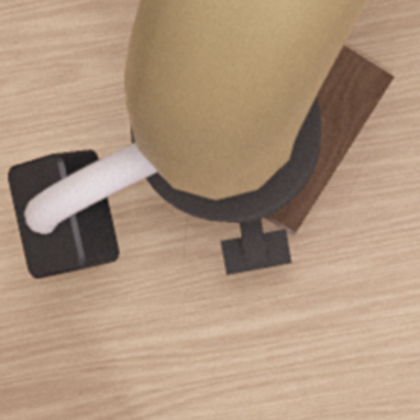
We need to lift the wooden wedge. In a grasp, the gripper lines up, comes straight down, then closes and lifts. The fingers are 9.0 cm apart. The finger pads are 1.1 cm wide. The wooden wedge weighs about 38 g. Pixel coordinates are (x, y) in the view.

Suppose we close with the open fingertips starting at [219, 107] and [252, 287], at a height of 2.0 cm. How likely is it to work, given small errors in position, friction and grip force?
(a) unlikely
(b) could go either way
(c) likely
a
